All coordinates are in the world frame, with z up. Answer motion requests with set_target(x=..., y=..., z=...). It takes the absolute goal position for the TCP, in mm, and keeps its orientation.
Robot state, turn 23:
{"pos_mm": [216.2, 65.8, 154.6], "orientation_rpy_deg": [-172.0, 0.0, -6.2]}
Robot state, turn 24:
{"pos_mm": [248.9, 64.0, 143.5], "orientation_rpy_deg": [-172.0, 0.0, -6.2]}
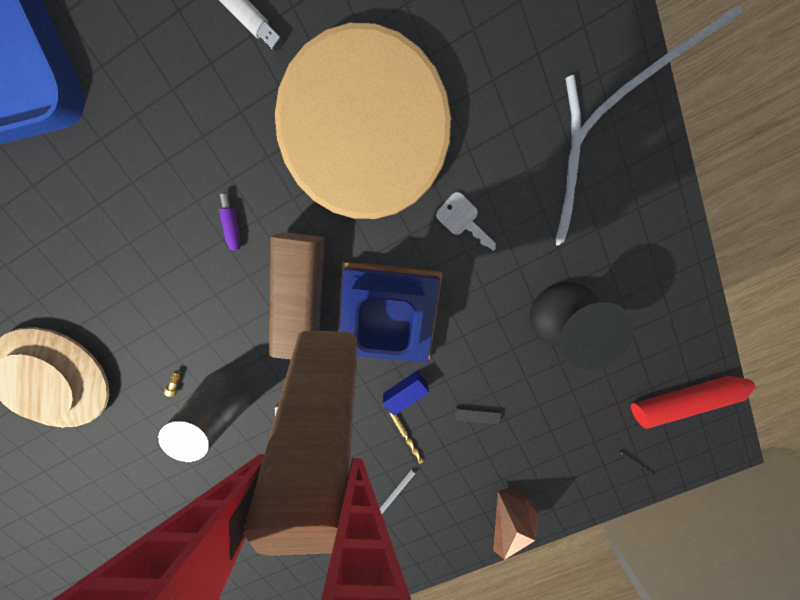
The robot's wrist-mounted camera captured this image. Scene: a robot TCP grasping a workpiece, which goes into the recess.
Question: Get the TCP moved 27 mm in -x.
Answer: set_target(x=221.9, y=64.0, z=143.5)
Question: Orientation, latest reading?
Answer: [-172.0, 0.0, -6.2]
